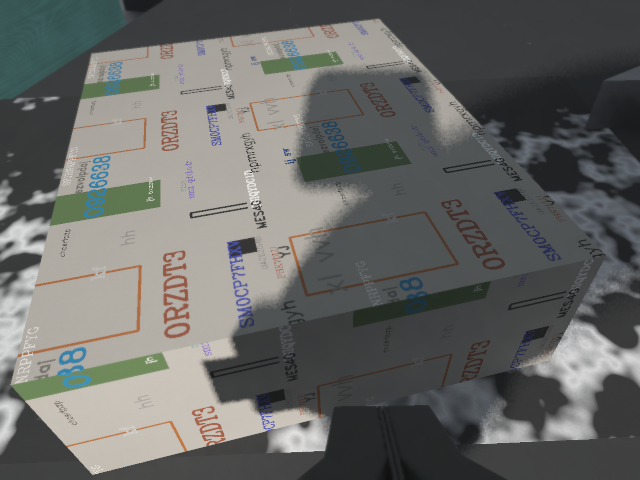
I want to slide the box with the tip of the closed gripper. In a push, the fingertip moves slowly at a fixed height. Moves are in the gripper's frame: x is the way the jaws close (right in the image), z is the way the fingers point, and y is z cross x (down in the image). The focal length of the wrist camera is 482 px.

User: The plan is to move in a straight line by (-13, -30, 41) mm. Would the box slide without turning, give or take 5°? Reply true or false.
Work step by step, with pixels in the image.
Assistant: The push goes from (382, 450) to (319, 270).
In the image, it goes mostly up.
The center of mass is at (278, 178). Projected to the push's height, it's at (274, 140).
The push's line passes through the center of mass.
Pushing up, through the center of mass, slides it with almost no turn.
Answer: true

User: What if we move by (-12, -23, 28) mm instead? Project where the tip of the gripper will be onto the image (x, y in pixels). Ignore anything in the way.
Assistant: (322, 310)

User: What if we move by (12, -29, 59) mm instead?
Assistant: (398, 262)

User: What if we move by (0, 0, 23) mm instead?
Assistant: (372, 399)

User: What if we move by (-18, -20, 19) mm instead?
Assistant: (301, 329)

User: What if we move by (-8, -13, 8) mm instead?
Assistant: (341, 374)
